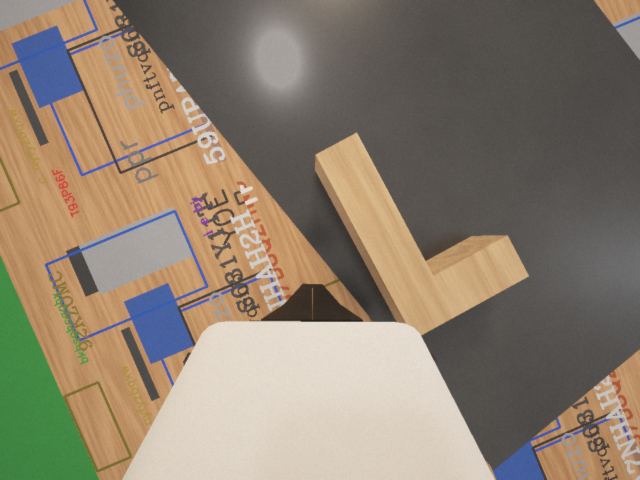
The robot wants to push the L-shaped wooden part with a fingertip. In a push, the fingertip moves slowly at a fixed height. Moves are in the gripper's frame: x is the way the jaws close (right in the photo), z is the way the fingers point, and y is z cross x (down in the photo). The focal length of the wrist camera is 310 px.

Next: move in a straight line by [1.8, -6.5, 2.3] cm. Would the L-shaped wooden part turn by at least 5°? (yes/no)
yes

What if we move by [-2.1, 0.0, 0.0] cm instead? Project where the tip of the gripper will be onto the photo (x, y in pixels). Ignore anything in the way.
[276, 296]
